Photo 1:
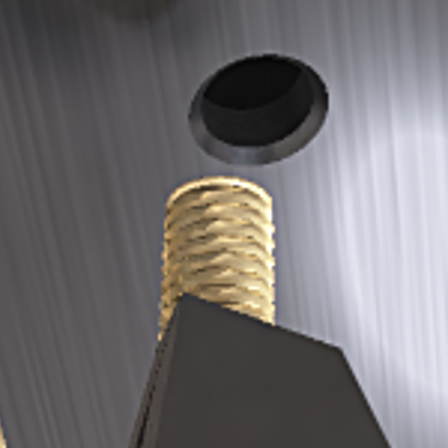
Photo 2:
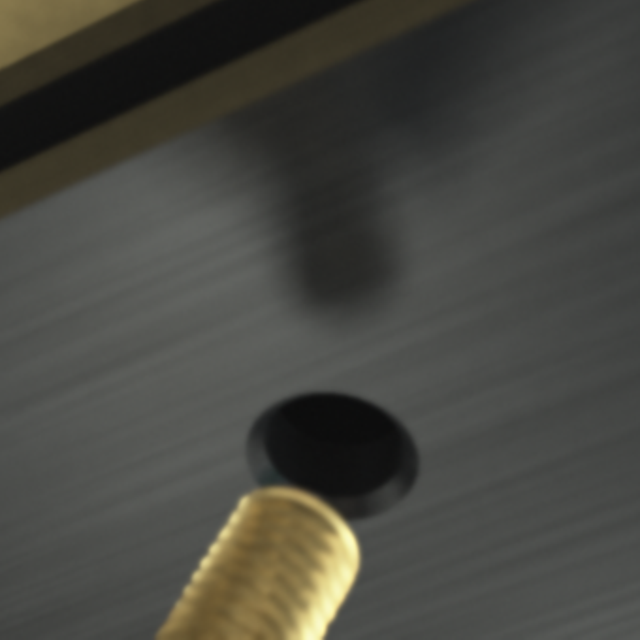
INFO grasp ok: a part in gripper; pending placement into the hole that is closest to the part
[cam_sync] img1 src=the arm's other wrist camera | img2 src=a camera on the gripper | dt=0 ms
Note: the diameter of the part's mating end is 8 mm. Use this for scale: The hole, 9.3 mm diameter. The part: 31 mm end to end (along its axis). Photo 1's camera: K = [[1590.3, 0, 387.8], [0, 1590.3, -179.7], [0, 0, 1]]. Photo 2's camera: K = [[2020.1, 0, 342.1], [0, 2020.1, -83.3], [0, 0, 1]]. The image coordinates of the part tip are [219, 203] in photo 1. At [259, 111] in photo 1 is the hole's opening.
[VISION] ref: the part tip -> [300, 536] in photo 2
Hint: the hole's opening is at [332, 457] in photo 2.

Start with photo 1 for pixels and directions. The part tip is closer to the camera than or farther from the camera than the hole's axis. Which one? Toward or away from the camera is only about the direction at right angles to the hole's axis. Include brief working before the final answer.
Photo 1: leading end at [219, 203], hole at [259, 111]
Photo 2: leading end at [300, 536], hole at [332, 457]
Let g be the gap along the axis, d the offset away from photo 1's camera, and s the offset to the right in photo 1
s ≈ -4.5 mm
In photo 1 it looks 5.7 mm out along the axis: 0.65 g + 0.76 d + 0.02 s = 5.7
In photo 2 it looks -1.2 mm across the axis (right is positive): -0.75 d + 0.66 s = -1.2
Solving: g = 11.7 mm, d = -2.4 mm
Answer: Closer

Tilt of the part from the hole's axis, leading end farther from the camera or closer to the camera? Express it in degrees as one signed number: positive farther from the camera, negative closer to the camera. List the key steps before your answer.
Leading end at [219, 203]
10 mm back along its center line: [216, 330]
If it were straight, that would be at [238, 304]
The difference has a component of 24.2 px farther from the camera
At about 10.36 px/mm, that's 24.2 / 10.36 = 2.3 mm
Its tail end leans asin(2.3 / 10) = 13° that way, so its leading end points closer to the camera
Answer: -13

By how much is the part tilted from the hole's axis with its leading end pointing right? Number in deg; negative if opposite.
+11
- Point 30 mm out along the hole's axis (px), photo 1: [331, 406]
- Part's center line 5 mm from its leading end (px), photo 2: [263, 596]
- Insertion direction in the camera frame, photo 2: [0.10, -0.49, 0.87]
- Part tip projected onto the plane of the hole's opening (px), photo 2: [322, 398]
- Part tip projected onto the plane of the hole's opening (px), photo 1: [199, 101]

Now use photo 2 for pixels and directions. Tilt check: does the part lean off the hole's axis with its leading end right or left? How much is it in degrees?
17 degrees right

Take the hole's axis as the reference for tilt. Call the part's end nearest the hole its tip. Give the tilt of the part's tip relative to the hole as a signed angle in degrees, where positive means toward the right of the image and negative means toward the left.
+17°
